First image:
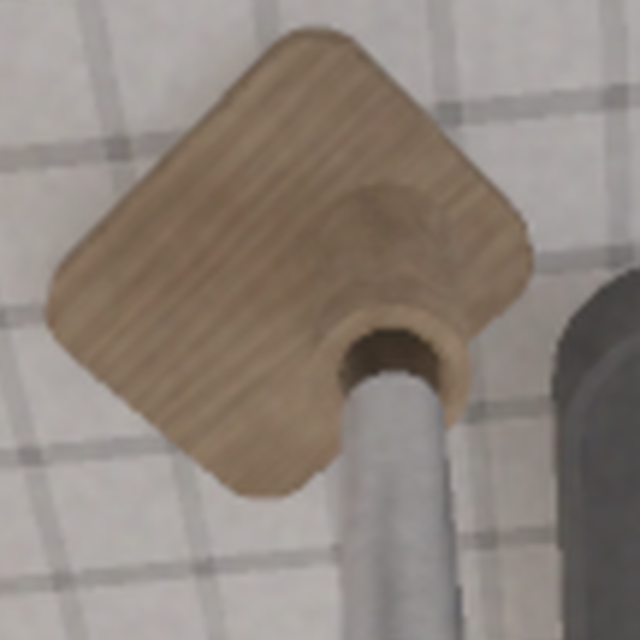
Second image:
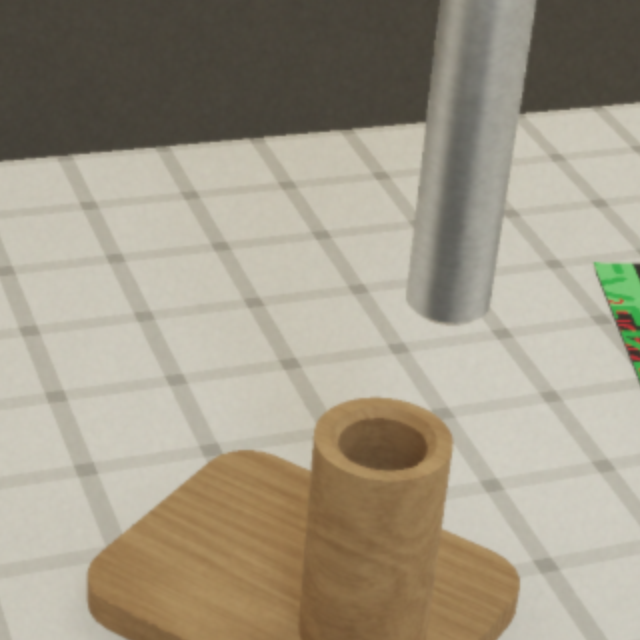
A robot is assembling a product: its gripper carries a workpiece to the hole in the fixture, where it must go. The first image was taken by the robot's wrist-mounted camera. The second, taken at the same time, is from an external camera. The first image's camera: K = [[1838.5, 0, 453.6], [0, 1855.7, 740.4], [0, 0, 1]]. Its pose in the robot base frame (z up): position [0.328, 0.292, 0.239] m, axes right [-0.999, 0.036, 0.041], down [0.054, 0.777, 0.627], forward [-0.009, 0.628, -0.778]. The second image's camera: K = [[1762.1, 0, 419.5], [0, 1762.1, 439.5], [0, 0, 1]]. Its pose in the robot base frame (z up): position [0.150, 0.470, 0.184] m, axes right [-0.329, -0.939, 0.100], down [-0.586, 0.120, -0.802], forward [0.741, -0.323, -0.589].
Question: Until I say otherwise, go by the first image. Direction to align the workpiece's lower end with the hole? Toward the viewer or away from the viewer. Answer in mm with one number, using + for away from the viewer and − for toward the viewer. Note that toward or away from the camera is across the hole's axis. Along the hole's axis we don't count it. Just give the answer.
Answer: +6.8
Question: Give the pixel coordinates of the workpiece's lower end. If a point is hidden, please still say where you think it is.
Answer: [392, 415]
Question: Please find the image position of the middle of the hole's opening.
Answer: [391, 380]
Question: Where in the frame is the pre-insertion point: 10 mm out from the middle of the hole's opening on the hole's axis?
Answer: [392, 422]
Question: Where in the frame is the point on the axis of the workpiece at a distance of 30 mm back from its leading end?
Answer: [400, 571]
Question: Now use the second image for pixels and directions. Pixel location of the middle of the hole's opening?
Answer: [383, 437]
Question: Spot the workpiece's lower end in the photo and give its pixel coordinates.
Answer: [447, 307]
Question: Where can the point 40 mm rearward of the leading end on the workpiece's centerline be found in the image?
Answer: [485, 22]
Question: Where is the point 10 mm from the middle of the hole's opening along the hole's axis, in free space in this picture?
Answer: [390, 377]
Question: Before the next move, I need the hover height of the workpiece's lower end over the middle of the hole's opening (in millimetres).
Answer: 20.6 mm
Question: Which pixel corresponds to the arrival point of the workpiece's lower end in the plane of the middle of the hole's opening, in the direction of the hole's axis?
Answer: [430, 433]
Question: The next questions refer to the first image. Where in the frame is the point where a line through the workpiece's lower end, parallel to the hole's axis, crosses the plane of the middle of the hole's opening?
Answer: [390, 327]
